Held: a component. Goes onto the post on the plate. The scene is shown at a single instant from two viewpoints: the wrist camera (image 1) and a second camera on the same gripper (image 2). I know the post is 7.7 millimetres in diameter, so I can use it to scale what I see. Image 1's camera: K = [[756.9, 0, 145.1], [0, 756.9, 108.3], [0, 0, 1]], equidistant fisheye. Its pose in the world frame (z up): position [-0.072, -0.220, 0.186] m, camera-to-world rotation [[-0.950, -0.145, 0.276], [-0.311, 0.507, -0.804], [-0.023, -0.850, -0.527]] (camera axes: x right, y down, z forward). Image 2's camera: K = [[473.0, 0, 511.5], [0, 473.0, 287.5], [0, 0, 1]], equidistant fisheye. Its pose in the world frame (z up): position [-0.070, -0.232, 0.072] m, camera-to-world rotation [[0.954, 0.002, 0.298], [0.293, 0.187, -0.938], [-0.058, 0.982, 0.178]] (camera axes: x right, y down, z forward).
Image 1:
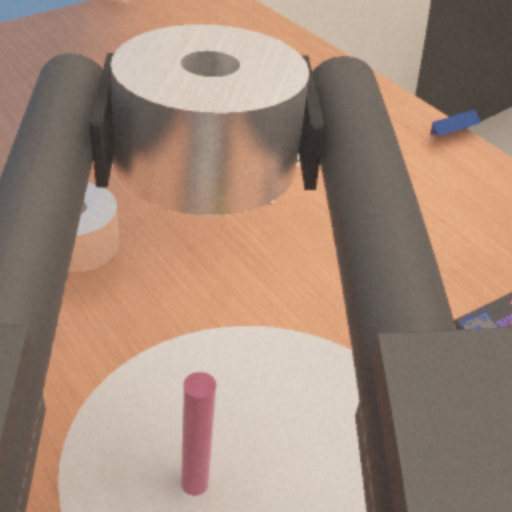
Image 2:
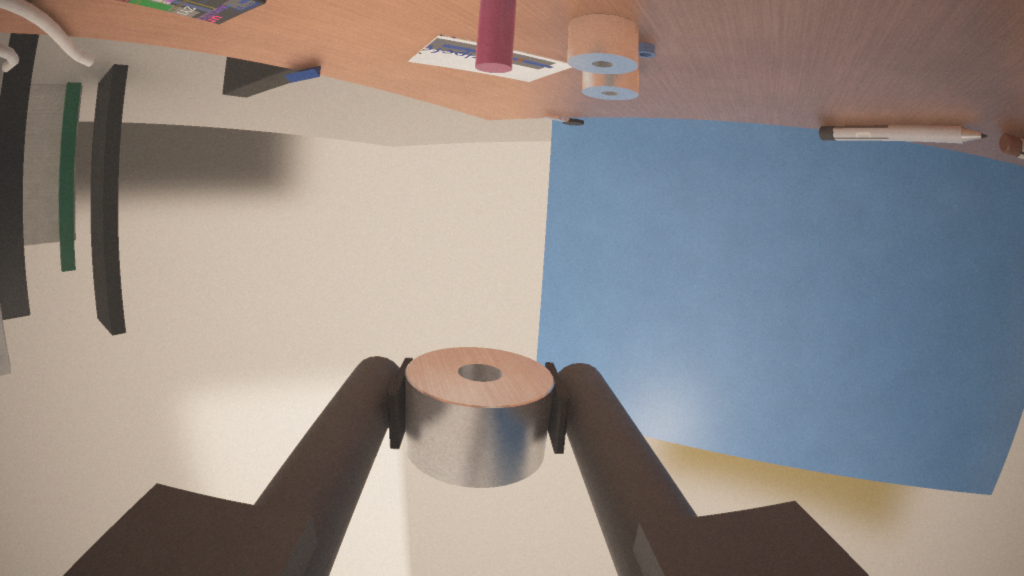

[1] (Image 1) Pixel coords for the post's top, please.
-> (199, 384)
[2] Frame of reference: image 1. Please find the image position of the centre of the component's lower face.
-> (204, 160)
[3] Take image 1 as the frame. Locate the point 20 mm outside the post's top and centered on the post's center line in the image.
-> (202, 328)
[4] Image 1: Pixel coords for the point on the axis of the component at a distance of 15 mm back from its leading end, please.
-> (209, 85)
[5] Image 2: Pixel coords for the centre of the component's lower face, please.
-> (480, 372)
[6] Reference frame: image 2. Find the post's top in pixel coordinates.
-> (493, 68)
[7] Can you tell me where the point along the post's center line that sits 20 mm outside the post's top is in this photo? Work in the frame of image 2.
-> (487, 162)
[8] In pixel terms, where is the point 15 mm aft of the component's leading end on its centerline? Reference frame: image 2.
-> (476, 431)
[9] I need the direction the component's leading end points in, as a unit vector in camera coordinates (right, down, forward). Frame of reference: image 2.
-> [0.09, -0.97, -0.22]
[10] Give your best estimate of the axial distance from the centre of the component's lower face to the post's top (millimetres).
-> 65 mm
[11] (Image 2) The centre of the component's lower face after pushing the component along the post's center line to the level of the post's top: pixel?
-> (496, 67)
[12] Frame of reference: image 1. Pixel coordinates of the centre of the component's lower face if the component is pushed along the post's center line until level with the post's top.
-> (197, 386)
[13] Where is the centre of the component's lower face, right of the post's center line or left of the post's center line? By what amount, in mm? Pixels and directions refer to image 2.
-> Right, 1 mm
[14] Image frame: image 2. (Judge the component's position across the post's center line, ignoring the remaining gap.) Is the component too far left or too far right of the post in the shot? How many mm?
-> Right, 1 mm
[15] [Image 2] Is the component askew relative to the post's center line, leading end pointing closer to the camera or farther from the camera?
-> Closer
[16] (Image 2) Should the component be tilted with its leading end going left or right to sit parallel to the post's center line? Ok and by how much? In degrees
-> Left, 2°
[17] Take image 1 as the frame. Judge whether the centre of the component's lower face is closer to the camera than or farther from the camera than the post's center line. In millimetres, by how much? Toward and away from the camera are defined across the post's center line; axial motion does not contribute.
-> 0 mm
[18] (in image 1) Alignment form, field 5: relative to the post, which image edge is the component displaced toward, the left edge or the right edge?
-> Left edge
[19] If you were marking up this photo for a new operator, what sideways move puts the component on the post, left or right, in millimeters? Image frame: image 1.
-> Right, 1 mm
